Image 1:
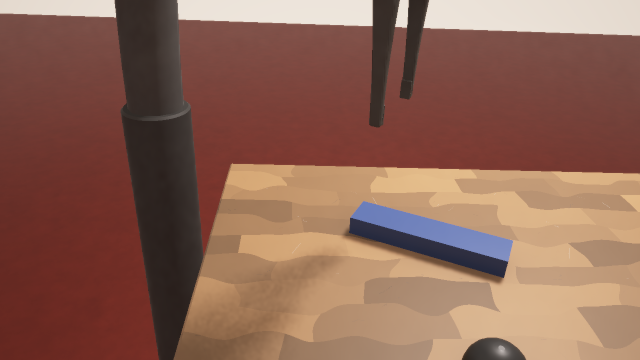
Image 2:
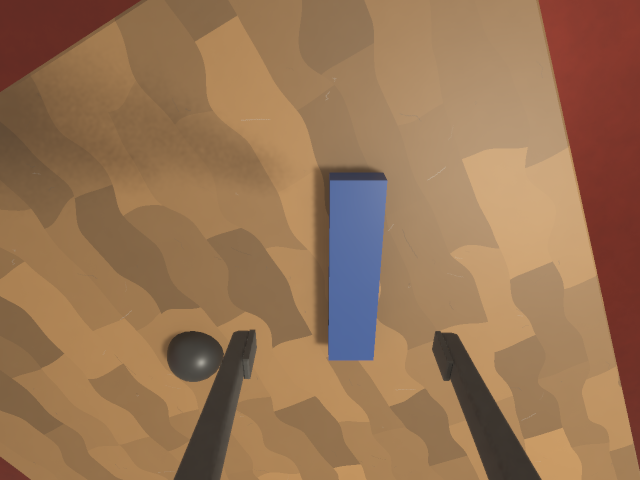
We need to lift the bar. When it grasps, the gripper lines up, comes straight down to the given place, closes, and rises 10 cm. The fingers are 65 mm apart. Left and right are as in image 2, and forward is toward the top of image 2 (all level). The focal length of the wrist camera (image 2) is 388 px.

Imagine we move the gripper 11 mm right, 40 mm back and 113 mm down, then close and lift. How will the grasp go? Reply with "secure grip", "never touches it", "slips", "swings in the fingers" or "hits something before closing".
secure grip
